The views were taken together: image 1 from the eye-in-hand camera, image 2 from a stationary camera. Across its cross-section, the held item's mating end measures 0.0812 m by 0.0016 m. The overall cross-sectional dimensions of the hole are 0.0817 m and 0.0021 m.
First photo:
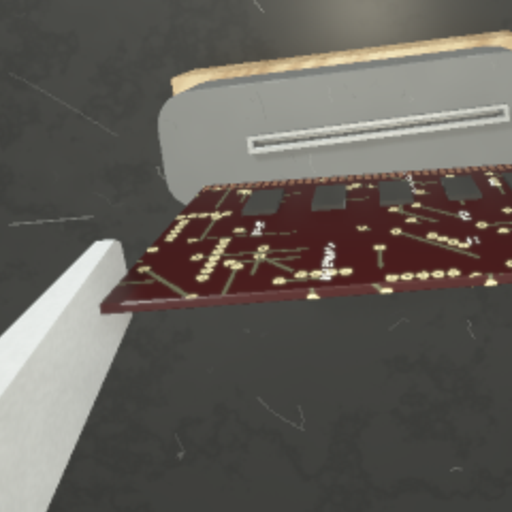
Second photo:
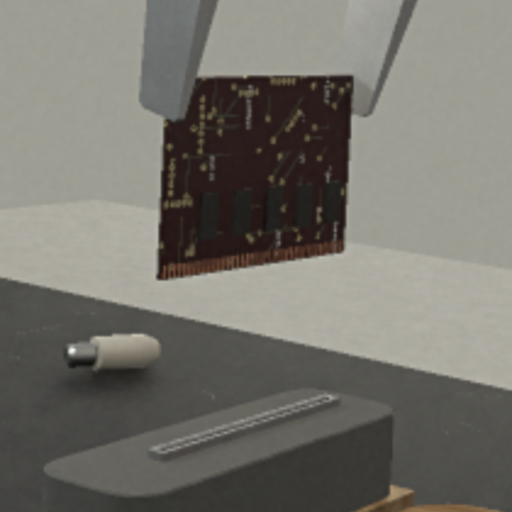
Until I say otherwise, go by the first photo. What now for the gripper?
Twist the held item 3.4° counterclockwise, as seen from its rear end. Move the held item 2 mm right and 1 mm up in the image. Then slide it straight in.
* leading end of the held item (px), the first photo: x=373, y=176
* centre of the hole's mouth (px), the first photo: x=379, y=129
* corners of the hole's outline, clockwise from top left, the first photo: x=257, y=141, x=498, y=110, x=499, y=116, x=258, y=147
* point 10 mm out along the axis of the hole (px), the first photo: x=379, y=136
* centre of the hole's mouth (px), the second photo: x=250, y=421
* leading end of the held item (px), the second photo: x=256, y=265
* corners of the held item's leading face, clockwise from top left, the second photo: x=161, y=279, x=336, y=252, x=340, y=253, x=165, y=280
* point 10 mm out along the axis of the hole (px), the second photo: x=252, y=387
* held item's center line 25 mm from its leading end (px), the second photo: x=261, y=179
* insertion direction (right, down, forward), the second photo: [-0.05, 1.00, 0.06]
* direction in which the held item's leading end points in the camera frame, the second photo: [-0.05, 1.00, 0.06]
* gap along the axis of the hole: 46 mm
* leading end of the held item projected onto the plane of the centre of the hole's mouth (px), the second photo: x=248, y=423
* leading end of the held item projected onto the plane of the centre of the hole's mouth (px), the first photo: x=371, y=133
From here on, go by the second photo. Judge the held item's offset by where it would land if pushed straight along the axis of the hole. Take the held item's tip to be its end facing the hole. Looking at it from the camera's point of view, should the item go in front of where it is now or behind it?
behind
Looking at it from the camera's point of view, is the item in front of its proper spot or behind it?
front
